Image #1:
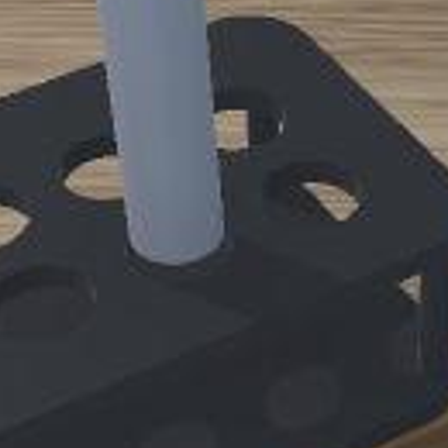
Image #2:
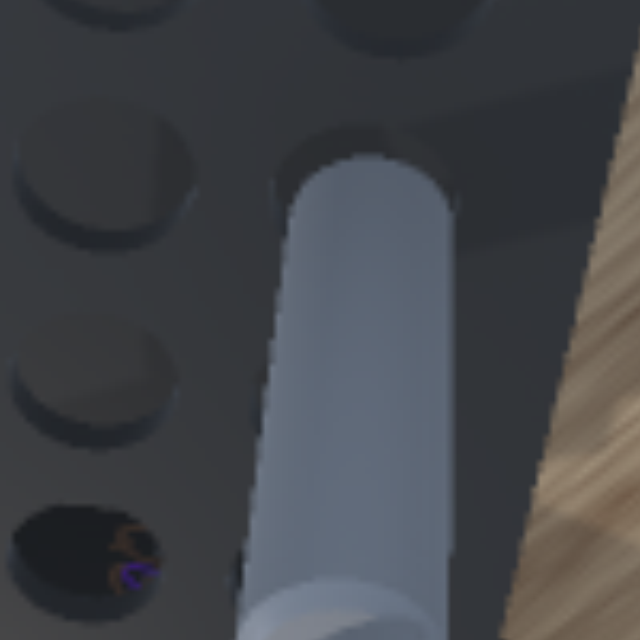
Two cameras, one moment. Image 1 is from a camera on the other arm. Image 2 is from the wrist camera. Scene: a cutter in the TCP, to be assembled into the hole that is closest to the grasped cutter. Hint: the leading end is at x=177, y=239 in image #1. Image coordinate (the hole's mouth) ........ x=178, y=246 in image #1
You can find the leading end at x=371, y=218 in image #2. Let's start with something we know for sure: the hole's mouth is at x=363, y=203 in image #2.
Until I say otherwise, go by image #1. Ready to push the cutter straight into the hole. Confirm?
Not yet. Shift the cutter 0.7 mm away from the camera. Then slide it straight in.
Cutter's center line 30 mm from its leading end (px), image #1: x=155, y=38
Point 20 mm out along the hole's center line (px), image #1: x=164, y=118
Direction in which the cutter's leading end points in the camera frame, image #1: [0.03, 0.66, 0.75]
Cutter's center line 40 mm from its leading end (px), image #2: x=349, y=536
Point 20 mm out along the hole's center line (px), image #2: x=354, y=339
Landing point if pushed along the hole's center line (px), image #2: x=371, y=207
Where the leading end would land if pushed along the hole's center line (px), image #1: x=178, y=250
